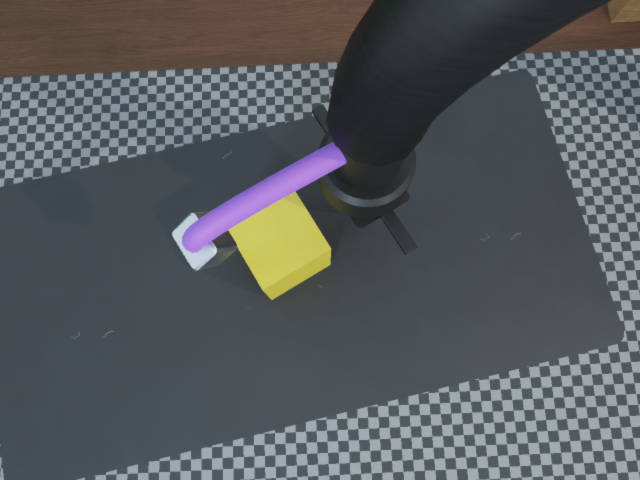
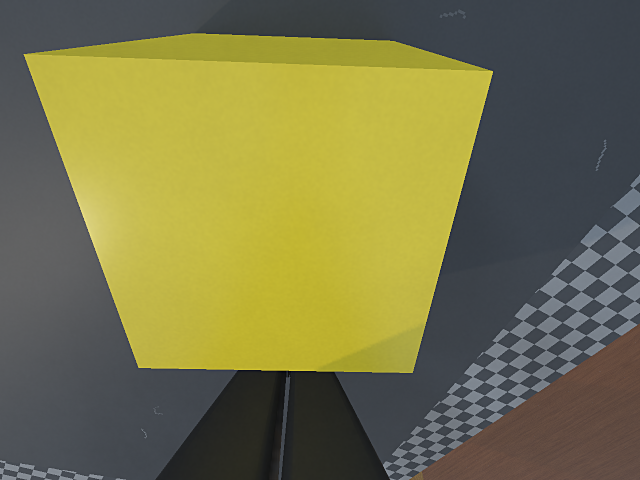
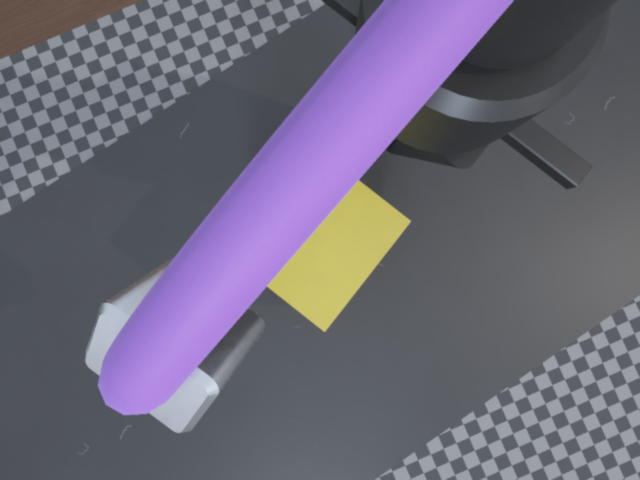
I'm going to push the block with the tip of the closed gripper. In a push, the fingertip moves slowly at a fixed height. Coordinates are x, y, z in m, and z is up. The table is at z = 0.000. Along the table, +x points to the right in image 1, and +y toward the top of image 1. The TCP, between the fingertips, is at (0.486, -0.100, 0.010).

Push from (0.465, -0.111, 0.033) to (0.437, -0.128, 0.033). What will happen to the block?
It slides along with almost no turn.
